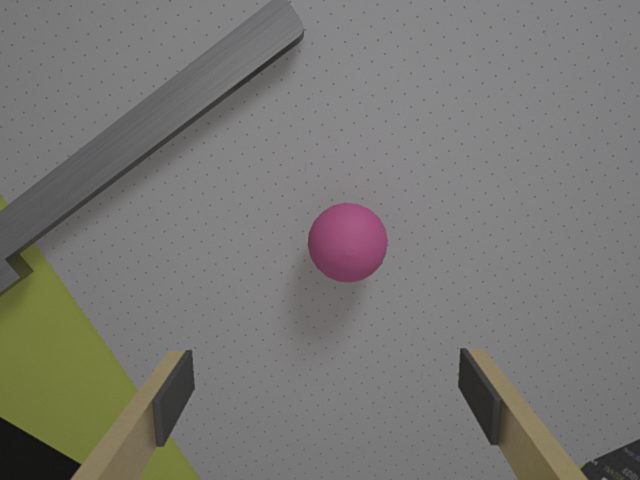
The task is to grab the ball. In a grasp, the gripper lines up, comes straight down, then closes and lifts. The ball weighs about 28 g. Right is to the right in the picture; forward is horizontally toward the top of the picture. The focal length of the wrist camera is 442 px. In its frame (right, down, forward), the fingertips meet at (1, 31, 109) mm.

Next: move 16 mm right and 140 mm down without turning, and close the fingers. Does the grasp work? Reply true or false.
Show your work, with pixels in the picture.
Open fingertips: (294, 244) and (411, 243)
Their height above the table: 27 mm
Way in: clear.
The fingers overlap it by 18 mm from their tips.
Width at the pads: 43 mm
Once gripped, the pads press on it about 10° from head-on.
Weight: about 28 g
Center of mass: (347, 242), 0 mm horizontally from the middle of where it's gripped
The pads can hold that.
Answer: true

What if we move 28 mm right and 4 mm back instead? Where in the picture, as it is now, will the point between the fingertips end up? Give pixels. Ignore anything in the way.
(440, 384)

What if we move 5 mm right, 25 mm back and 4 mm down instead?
(343, 446)
